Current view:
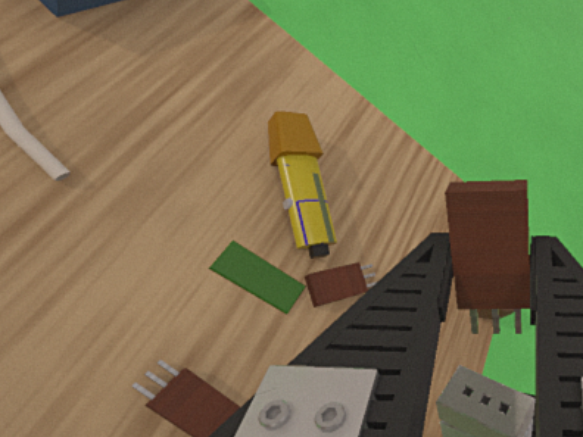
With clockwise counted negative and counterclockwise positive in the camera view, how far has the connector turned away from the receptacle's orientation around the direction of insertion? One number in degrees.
+24°
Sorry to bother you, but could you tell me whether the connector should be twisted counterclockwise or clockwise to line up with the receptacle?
Clockwise
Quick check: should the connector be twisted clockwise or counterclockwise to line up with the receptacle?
clockwise
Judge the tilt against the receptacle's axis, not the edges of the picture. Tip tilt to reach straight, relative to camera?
18° away from the camera.
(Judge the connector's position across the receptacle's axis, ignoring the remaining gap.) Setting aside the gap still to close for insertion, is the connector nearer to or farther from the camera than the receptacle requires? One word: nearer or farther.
farther
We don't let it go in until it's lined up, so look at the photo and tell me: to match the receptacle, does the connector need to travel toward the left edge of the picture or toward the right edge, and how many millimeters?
Toward the left edge, 3 mm
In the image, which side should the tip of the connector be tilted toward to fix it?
Left
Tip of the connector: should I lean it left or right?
Left.
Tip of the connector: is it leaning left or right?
Right.
